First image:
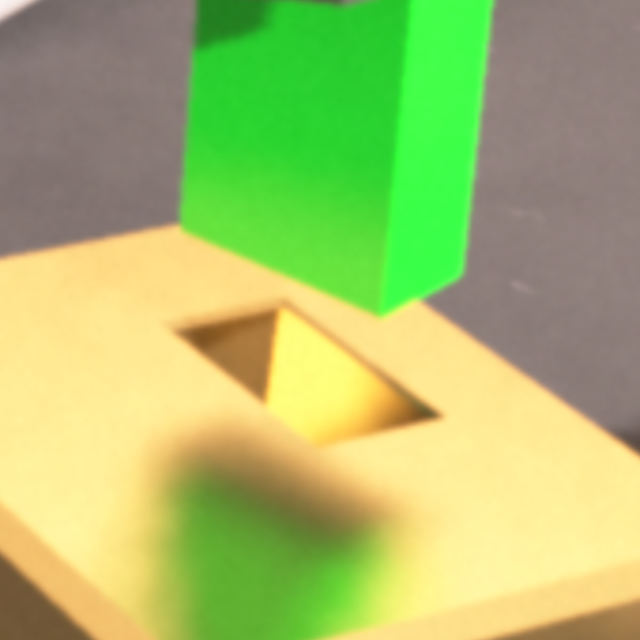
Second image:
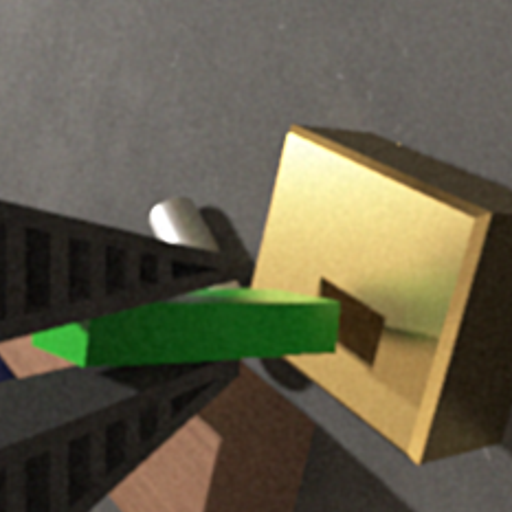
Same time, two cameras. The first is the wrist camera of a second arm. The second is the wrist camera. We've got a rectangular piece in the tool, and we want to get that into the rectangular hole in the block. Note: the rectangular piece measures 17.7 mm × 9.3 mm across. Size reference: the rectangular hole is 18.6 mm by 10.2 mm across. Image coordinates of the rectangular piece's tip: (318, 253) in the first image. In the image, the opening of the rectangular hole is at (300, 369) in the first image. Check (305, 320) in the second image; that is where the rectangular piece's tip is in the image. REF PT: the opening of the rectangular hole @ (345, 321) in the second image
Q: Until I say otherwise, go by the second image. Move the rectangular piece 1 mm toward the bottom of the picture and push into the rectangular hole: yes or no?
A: No. Tilt the rectangular piece's tail end 3° toward the bottom of the picture, pivoting on its leading end. Turn it 17° clockwise, as seen from its tail end. Then make that move, and push it straight in.

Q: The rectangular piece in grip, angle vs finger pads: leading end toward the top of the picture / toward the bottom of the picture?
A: down

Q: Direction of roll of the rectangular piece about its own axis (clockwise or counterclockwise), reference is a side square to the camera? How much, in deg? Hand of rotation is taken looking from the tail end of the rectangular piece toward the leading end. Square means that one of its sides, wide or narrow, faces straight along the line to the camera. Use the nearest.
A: clockwise, 10°
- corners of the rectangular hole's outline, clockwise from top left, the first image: (169, 324), (282, 300), (437, 415), (320, 442)
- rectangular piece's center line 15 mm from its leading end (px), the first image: (336, 61)
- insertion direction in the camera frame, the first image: [-0.07, 0.91, 0.40]
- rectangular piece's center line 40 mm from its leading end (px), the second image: (123, 323)
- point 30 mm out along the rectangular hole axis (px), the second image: (222, 333)
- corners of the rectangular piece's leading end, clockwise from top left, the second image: (277, 289), (340, 302), (335, 353), (273, 336)
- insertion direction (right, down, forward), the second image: [0.77, 0.07, 0.63]
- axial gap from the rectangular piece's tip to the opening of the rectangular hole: 10 mm
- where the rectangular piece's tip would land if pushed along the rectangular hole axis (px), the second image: (343, 316)
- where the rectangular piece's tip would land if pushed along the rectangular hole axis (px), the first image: (301, 376)

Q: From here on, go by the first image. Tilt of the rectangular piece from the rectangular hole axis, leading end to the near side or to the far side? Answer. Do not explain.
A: far side
